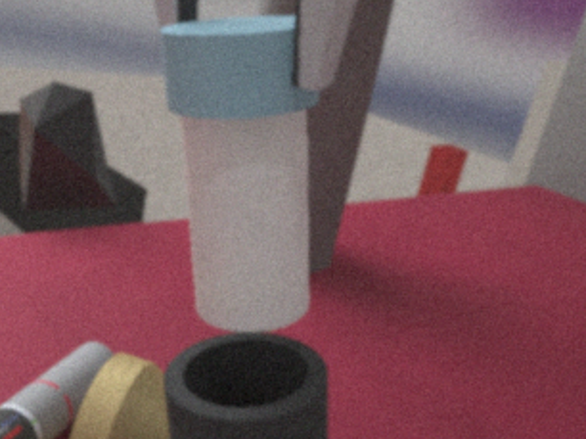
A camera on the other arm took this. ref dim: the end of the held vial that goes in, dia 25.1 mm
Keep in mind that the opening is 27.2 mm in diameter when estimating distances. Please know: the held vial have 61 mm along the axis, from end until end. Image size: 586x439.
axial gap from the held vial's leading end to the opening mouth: 8.6 mm
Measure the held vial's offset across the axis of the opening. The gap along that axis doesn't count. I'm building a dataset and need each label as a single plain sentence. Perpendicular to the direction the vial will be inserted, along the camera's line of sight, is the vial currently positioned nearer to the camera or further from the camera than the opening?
It is positioned further from the camera.
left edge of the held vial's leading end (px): (202, 310)
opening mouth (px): (245, 371)
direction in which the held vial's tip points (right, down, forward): [0.05, 0.91, 0.41]
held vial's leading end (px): (252, 308)
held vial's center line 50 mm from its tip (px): (242, 82)
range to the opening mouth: 15.8 cm
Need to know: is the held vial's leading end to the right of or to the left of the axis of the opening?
right
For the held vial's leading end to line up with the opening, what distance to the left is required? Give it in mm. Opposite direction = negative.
2.3
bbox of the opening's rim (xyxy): [182, 339, 308, 407]
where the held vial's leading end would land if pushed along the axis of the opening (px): (254, 341)
